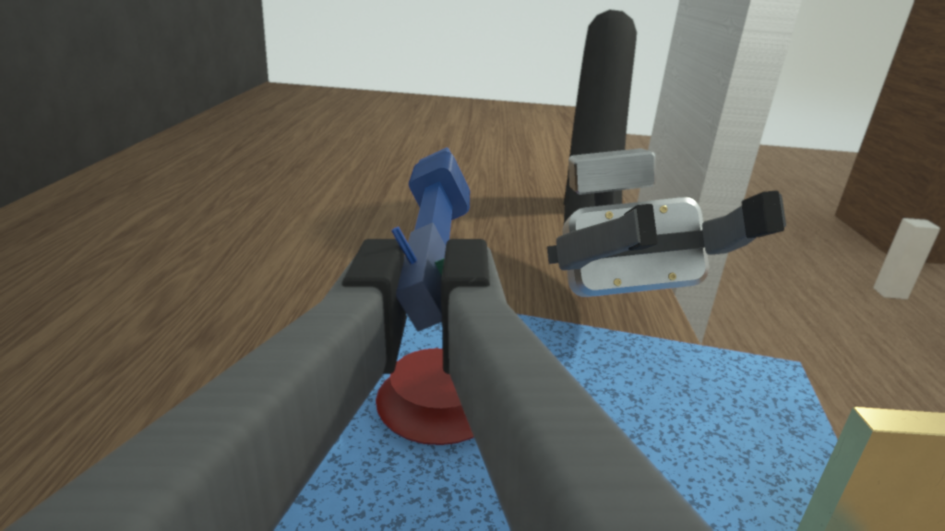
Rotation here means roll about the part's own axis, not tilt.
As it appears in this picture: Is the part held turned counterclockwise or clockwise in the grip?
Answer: counterclockwise
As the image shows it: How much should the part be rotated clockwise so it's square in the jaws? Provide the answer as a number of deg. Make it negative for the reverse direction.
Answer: +25
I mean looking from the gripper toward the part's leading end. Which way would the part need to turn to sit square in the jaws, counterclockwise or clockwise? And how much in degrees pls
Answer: clockwise, 25°
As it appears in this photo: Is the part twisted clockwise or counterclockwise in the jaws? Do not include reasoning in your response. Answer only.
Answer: counterclockwise
